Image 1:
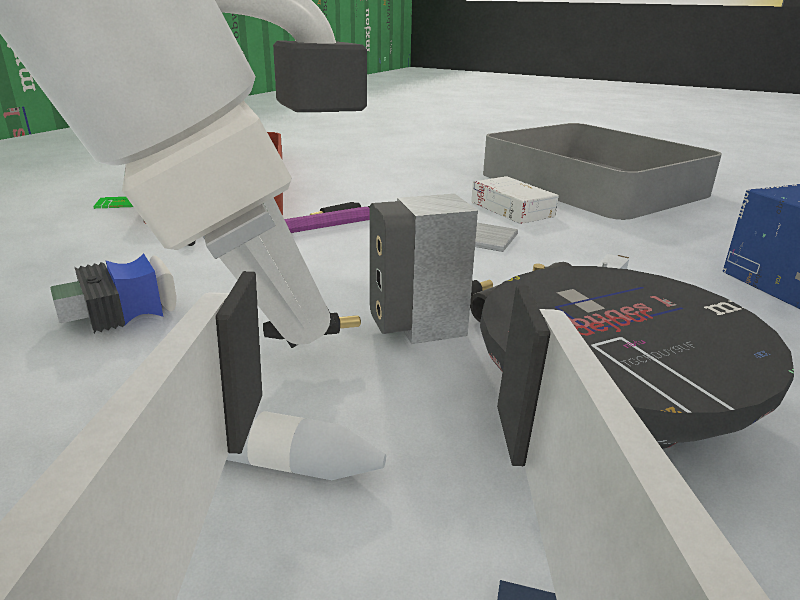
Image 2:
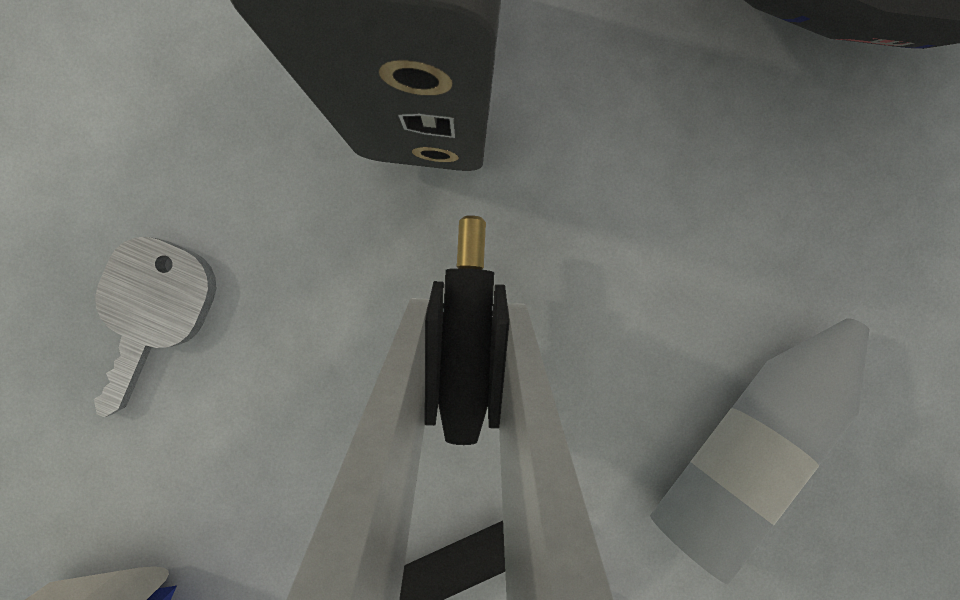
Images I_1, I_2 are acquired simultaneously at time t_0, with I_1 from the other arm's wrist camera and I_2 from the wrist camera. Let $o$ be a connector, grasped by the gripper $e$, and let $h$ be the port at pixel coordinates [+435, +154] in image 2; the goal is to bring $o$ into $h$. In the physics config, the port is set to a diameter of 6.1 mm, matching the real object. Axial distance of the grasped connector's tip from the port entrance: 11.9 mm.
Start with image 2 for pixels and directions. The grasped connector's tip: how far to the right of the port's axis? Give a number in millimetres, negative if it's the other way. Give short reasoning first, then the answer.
Tip at [472, 217], port at [435, 154]
Gap along the axis ≈ 11.9 mm
Pushed straight in, it lands at [478, 159]
Its miss has a component of 43.8 px to the right
Scale that way ≈ 4.94 px/mm
Offset = 43.8 / 4.94 = 8.9 mm
Answer: 8.9

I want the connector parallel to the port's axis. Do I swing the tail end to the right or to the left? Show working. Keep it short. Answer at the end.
Tip at [472, 217]
30 mm back along its center line: [465, 365]
If it were straight, that would be at [457, 364]
The difference has a component of 7.6 px to the right
At about 4.94 px/mm, that's 7.6 / 4.94 = 1.5 mm
Its tail end leans asin(1.5 / 30) = 3° that way, so its tip points to the left
Answer: left

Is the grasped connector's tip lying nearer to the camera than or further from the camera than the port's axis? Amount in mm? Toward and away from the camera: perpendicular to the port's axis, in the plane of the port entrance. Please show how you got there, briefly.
Image 2: tip at [472, 217], port at [435, 154]
Image 1: tip at [359, 320], port at [378, 309]
Let g be the gap along the axis, d the offset away from image 2's camera, and s the offset to the right in image 2
s ≈ 8.9 mm
In image 2 it looks 11.1 mm out along the axis: 0.96 g + 0.27 d - 0.01 s = 11.1
In image 1 it looks 4.1 mm across the axis (down is positive): 0.85 d + 0.53 s = 4.1
Solving: g = 11.9 mm, d = -0.7 mm
Answer: nearer, 0.7 mm

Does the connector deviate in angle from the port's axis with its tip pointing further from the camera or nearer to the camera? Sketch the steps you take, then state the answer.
If it were straight, the connector would be seen about 81° from end-on
It's seen about 77° from end-on
Its tail end leans 81 - 77 = 4° nearer to the camera, so its tip points further from the camera
Answer: further
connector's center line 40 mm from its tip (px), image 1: [274, 329]
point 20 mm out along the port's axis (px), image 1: [338, 314]
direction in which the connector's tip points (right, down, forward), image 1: [0.93, -0.08, 0.36]
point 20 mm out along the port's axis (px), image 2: [425, 252]
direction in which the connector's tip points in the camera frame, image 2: [0.05, -1.00, 0.05]
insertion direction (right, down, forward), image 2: [0.11, -0.99, -0.02]
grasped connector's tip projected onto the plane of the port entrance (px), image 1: [383, 317]

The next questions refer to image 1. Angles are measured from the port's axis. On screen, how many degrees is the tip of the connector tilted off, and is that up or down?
2°, down

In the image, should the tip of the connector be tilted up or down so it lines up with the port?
up

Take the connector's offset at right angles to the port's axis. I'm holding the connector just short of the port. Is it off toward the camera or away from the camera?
It's off toward the camera.

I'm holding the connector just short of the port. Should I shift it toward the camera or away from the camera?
I should shift it away from the camera.
